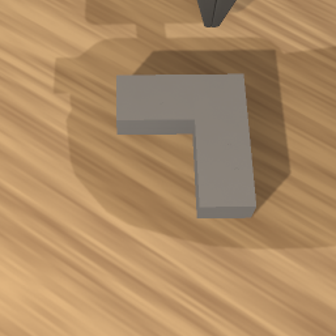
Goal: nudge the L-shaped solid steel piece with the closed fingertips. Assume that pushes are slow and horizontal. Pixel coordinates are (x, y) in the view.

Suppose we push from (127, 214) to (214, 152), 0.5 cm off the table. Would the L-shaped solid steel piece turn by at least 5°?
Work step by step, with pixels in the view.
In the view, it goes mostly right.
The center of mass is at (197, 130).
The push's line passes below the center of mass.
Pushing right, below the center of mass, turns it counterclockwise.
Answer: Yes
